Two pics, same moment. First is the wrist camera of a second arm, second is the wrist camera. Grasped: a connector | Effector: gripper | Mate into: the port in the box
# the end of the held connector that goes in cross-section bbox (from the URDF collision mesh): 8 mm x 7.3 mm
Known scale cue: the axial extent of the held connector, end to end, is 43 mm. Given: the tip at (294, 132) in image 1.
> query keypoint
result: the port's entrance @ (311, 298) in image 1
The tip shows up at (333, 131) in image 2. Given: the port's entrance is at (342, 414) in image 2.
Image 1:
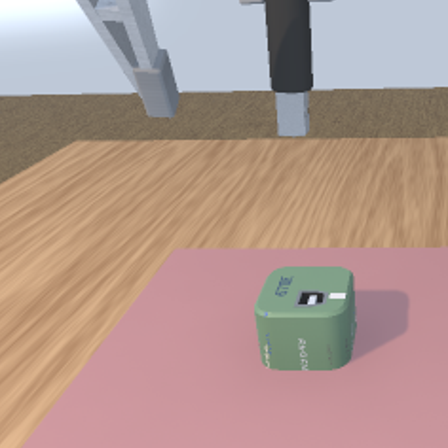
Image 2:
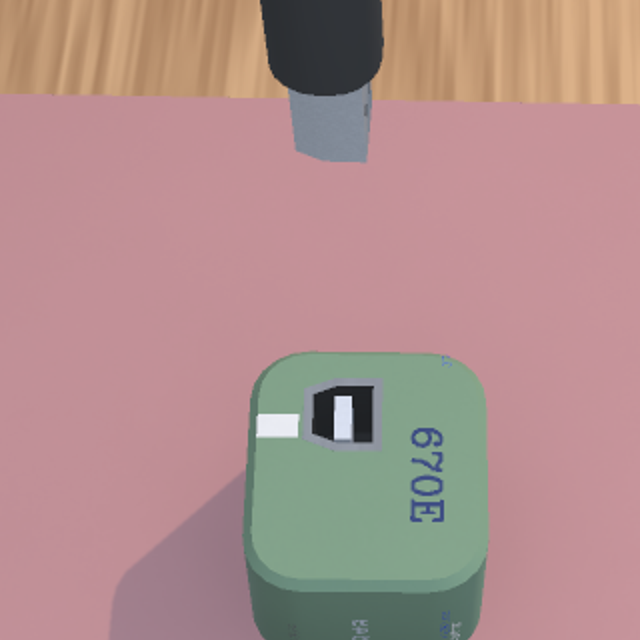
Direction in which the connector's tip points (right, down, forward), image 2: [0.00, 0.51, 0.86]
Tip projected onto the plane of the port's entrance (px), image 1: (311, 300)
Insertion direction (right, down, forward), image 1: [0.04, 0.88, 0.48]
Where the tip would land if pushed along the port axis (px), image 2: (342, 403)

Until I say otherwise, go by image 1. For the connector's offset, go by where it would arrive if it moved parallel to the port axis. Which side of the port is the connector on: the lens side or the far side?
the lens side

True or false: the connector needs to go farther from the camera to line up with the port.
True

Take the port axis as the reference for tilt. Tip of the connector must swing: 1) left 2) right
2
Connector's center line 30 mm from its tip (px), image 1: (288, 17)
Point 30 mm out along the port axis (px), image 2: (338, 278)
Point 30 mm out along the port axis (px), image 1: (303, 211)

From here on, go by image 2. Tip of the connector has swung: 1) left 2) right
2
